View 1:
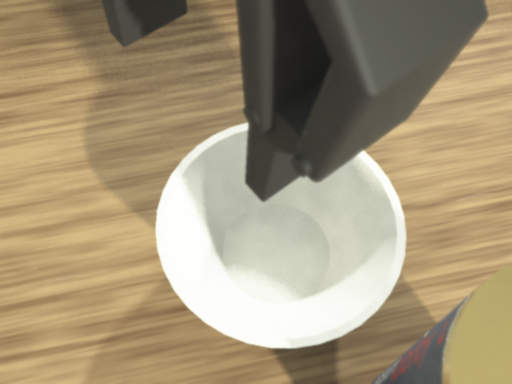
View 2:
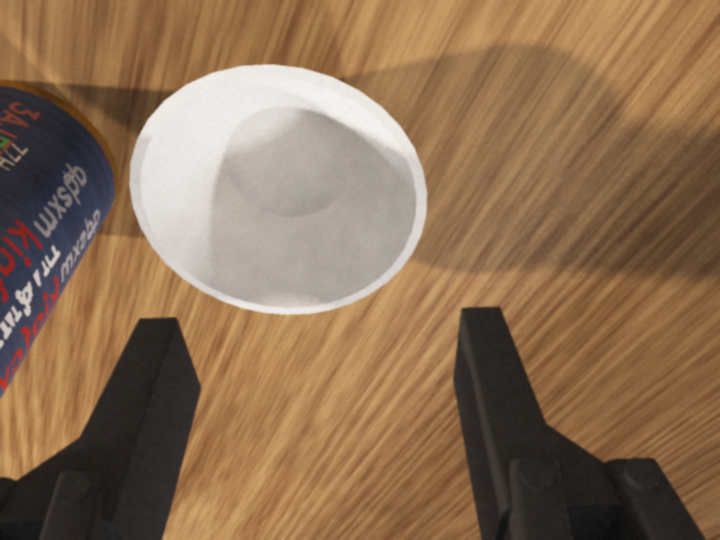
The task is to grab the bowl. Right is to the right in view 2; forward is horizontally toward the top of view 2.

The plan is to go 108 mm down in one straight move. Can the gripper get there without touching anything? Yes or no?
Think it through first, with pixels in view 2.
Path of the gripper's tip: [323, 351] to [334, 124]
Height above the table: 115 mm to 7 mm
After 81 mm, a finger hits the bowl at [419, 189].
Answer: No
